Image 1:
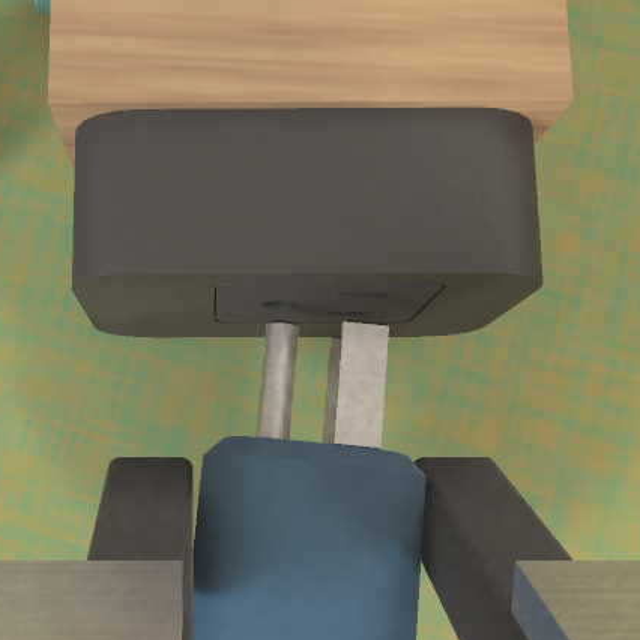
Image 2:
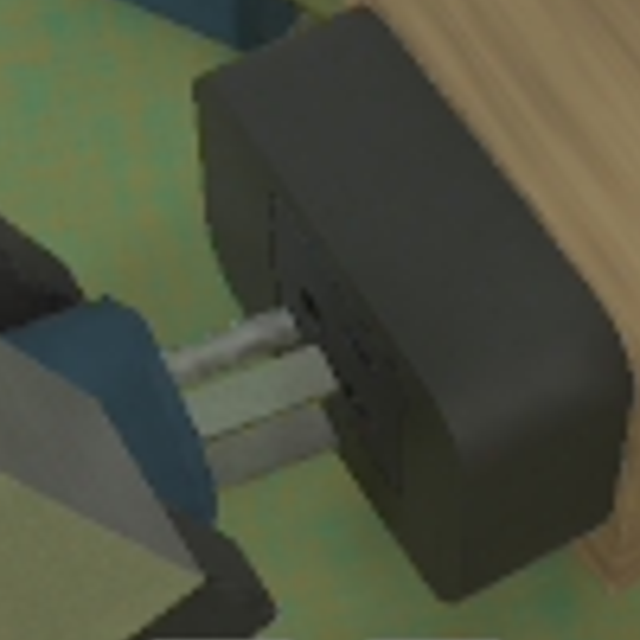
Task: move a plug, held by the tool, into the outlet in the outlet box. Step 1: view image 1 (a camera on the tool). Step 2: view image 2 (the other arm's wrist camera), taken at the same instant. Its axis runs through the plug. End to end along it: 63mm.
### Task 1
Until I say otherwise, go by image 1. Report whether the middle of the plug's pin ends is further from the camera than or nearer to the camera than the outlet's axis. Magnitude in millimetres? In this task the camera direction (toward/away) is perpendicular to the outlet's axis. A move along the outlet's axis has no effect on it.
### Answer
0 mm
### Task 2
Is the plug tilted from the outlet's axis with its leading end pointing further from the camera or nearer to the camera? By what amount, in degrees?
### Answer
1 degree further
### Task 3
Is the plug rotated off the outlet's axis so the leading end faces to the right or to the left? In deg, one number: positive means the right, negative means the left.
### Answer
6
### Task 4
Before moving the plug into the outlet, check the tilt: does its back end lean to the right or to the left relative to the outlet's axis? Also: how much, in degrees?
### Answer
6 degrees left
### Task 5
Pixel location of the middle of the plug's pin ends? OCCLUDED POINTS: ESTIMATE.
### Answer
[323, 326]
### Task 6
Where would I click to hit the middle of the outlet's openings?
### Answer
[321, 304]
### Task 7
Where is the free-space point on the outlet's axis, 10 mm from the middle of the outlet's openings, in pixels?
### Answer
[323, 372]
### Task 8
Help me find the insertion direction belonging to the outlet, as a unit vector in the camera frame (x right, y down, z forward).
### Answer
[0.00, -0.98, 0.19]
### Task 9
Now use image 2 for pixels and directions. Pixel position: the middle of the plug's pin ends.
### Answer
[313, 360]
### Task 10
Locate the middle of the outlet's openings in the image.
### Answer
[336, 347]
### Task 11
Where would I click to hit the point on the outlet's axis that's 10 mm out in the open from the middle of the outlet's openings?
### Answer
[262, 383]
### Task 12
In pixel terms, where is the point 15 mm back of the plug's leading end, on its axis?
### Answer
[196, 405]
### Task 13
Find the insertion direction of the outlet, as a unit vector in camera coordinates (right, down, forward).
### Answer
[0.85, -0.40, 0.33]
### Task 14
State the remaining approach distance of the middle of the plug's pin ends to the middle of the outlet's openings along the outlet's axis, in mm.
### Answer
3 mm
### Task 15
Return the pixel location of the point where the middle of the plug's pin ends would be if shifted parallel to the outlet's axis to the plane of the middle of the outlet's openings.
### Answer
[337, 349]
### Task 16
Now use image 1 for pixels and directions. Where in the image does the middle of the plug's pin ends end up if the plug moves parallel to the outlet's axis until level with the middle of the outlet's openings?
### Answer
[322, 305]
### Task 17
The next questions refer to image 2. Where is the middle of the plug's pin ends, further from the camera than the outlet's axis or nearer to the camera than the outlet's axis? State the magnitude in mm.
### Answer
0 mm
